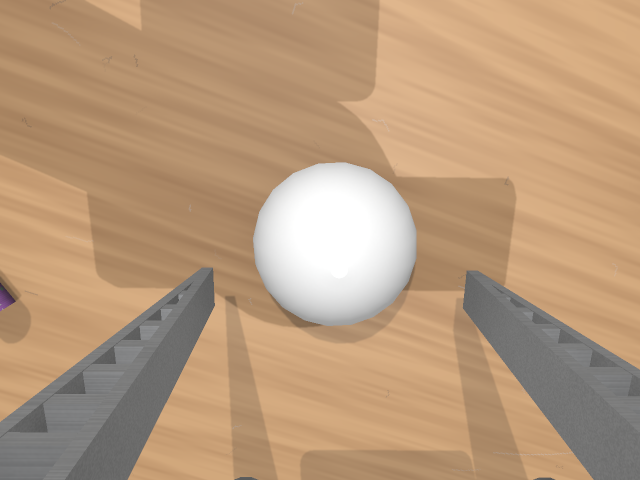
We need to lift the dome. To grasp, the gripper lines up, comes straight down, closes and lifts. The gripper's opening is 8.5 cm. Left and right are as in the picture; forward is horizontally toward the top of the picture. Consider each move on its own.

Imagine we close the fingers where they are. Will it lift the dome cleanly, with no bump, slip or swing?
No

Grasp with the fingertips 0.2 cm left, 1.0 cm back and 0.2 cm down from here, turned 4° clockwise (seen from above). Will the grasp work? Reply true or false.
false

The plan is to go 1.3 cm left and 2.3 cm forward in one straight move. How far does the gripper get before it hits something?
All the way

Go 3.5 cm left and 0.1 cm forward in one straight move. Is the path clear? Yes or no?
No
